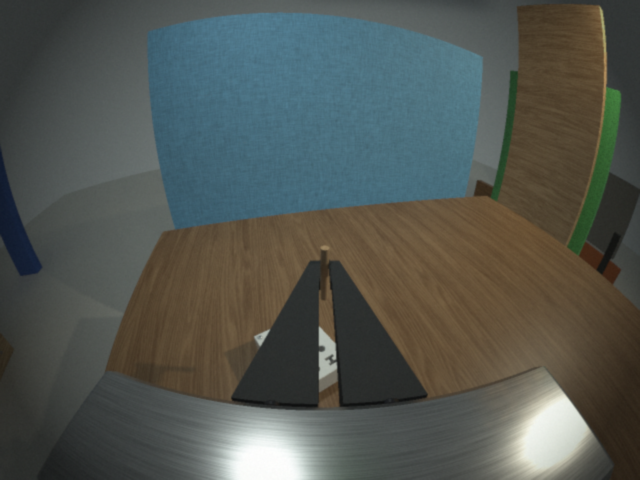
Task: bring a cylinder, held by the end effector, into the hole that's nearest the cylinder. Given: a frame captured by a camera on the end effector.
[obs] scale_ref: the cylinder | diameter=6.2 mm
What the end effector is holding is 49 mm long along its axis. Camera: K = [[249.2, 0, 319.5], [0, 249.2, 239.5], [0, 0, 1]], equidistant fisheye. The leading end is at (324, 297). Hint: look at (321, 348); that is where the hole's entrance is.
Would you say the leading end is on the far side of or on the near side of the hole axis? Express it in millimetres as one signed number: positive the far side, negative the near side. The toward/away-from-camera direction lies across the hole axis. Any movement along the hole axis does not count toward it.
-0.7
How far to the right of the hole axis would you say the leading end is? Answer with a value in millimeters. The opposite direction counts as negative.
2.0
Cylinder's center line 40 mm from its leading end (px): (324, 257)
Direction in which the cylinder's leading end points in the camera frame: [0.00, 0.86, 0.51]
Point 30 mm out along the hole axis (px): (321, 331)
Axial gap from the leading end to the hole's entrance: 75.6 mm
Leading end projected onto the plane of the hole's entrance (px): (323, 349)
